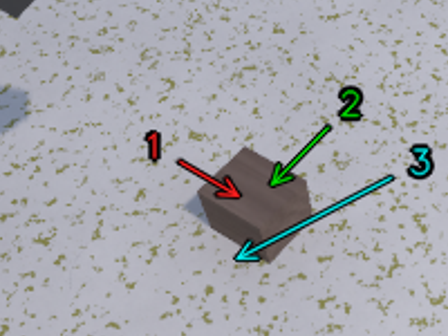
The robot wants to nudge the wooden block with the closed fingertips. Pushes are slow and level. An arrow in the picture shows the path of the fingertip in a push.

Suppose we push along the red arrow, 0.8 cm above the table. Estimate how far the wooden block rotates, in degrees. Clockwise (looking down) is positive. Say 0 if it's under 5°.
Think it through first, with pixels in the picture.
The push goes from [179, 161] to [237, 195].
In the picture, it goes mostly right.
The center of mass is at [257, 204].
The push's line passes through the center of mass.
Pushing right, through the center of mass, slides it with almost no turn.
Answer: 0
